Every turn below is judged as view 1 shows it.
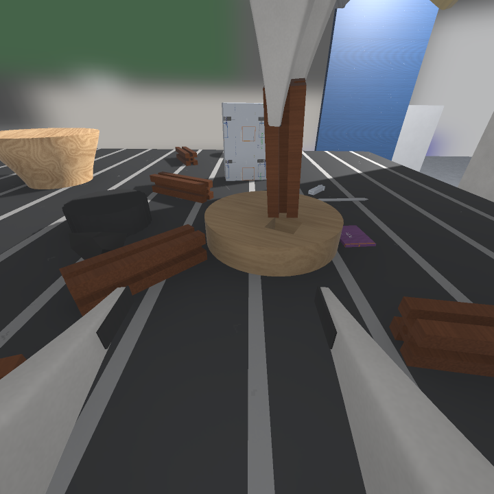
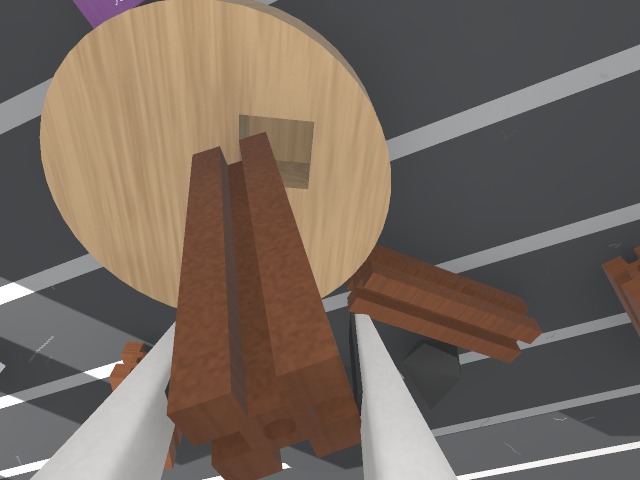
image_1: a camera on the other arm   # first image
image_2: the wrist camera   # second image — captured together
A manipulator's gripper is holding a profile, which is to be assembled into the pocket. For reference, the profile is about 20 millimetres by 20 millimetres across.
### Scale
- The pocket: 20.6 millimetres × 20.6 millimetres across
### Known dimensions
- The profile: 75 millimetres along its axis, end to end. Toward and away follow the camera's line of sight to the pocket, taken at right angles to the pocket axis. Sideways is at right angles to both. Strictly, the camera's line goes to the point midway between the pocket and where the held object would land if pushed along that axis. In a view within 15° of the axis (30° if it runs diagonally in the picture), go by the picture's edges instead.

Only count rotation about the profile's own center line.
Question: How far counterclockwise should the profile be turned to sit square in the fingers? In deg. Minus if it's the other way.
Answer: -14
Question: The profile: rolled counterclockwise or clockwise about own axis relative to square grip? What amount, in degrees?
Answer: 14 degrees counterclockwise
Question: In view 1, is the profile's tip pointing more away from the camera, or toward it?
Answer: Away
